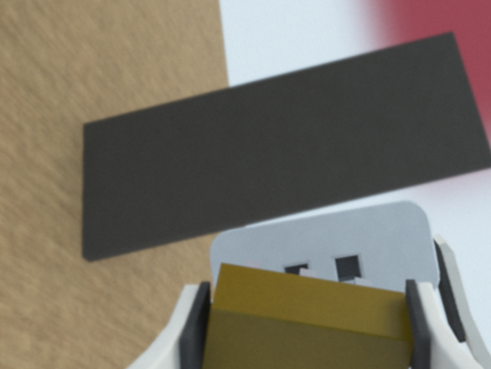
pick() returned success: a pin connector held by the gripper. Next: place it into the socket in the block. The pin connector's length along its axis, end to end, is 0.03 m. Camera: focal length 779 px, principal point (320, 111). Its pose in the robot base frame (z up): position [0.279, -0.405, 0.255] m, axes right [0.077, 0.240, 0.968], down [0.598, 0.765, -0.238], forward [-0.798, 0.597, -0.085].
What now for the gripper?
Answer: Tilt the pin connector's tail end 23° toward the top of the picture, pivoting on its leading end. Roll it 20° anticlockwise, as seen from its tail end. Move the pin connector 2 mm to the left and 1 mm toward the bottom of the picture. Then slide it straight in.
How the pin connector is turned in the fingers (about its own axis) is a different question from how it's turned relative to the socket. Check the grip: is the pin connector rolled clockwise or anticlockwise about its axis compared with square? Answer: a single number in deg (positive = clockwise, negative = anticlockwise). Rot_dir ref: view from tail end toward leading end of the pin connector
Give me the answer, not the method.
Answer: 12
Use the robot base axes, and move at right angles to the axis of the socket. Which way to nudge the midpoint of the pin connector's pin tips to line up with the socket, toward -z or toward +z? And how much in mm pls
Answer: -z, 3 mm
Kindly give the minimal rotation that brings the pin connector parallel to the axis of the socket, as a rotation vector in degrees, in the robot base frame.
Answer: [-1, -5, -22]
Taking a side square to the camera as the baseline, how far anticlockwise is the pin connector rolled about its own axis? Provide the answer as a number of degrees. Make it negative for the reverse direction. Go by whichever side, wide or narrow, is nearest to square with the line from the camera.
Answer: -11
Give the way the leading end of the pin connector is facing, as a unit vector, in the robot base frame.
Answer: [-0.93, 0.37, -0.04]
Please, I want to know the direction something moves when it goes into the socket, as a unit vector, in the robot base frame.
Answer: [-0.71, 0.69, -0.12]
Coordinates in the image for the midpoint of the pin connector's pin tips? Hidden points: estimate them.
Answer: (307, 277)
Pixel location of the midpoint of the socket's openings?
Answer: (297, 277)
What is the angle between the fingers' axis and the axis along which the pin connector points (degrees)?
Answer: 4°
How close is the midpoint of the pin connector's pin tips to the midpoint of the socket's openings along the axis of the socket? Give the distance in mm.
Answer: Can't tell exactly when looking along the axis: probably 7 to 26 mm. A look from the side would help.
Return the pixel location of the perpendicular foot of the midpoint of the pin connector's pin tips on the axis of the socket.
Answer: (295, 282)
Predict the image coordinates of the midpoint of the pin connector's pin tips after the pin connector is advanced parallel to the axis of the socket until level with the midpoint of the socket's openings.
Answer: (308, 272)
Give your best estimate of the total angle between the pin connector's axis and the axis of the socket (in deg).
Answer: 23°
